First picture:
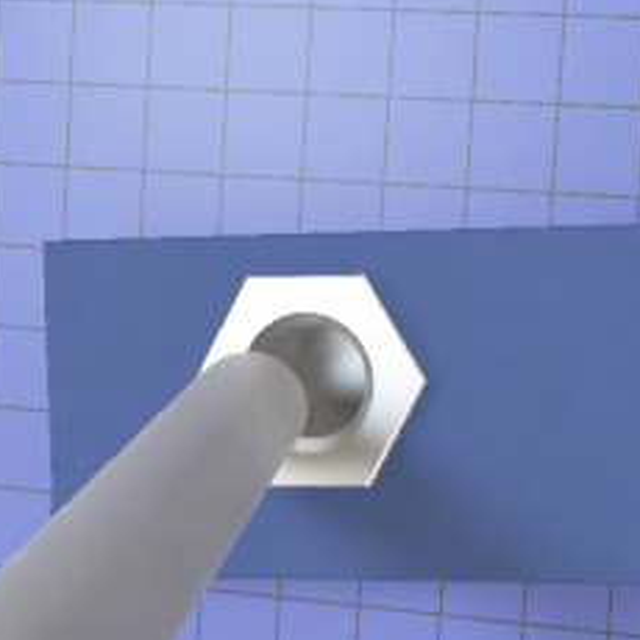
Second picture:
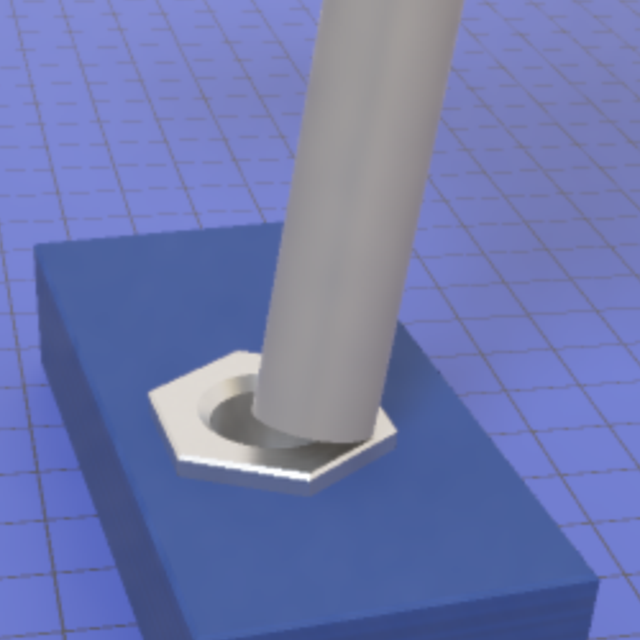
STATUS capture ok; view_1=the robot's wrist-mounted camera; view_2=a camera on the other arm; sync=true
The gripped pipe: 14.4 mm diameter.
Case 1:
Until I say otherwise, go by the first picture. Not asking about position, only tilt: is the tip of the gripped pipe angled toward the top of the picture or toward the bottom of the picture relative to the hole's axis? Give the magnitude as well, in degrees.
12 degrees up

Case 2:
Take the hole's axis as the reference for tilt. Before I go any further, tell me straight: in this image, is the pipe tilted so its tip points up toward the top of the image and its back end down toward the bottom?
Yes

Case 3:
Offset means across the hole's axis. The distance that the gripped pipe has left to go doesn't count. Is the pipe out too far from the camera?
Yes

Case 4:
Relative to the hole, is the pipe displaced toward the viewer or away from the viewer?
Away from the viewer

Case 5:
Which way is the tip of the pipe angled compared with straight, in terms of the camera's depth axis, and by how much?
Away from the camera, 8°

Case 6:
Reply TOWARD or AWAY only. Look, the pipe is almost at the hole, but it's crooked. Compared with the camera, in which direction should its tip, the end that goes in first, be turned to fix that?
TOWARD
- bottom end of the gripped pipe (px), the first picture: (250, 407)
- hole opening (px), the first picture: (306, 381)
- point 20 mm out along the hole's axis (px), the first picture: (244, 390)
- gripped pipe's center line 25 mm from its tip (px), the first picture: (202, 467)
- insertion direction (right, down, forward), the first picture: [0.17, -0.06, 0.98]
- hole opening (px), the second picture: (271, 409)
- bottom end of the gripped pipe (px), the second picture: (313, 420)
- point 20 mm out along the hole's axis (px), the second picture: (277, 251)
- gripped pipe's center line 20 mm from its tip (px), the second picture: (346, 247)
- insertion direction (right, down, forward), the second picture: [-0.04, 0.78, 0.63]
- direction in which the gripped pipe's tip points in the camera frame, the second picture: [-0.17, 0.88, 0.43]
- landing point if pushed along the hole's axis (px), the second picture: (312, 434)
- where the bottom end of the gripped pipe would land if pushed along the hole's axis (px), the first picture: (255, 406)
